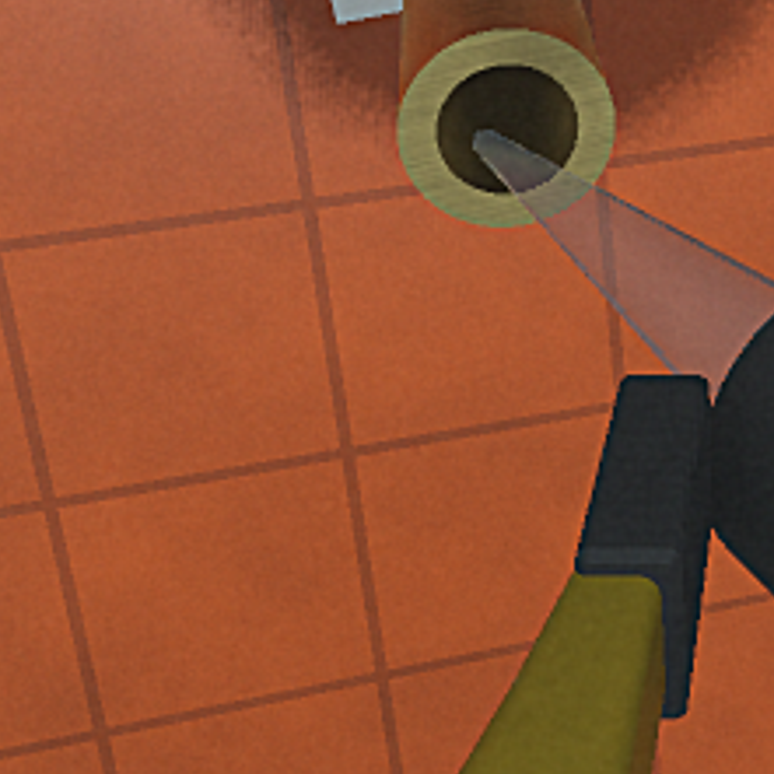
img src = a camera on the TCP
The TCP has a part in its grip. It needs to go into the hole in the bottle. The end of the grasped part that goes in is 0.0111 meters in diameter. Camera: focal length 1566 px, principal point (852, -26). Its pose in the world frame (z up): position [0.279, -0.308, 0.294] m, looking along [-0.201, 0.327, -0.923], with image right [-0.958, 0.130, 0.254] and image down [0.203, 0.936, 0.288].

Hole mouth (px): (508, 130)
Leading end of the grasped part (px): (484, 141)
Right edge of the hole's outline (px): (578, 120)
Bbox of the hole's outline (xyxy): [436, 64, 578, 193]
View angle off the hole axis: 22°
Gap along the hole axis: 1.9 mm
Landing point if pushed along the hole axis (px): (483, 132)
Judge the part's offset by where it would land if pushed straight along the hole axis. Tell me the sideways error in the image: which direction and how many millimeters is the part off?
Left, 2.1 mm
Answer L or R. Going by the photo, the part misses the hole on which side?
L
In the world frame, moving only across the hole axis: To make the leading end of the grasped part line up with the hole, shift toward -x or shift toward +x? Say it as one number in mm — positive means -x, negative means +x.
2.1
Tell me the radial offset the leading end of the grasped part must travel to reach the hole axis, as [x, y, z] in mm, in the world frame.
[-2.1, 0.3, 0.0]
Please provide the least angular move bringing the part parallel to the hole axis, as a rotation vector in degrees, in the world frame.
[2, 21, 0]
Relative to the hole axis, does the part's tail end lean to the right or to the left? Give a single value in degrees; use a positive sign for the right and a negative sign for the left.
21
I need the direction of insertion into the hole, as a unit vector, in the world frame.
[0.00, 0.00, -1.00]
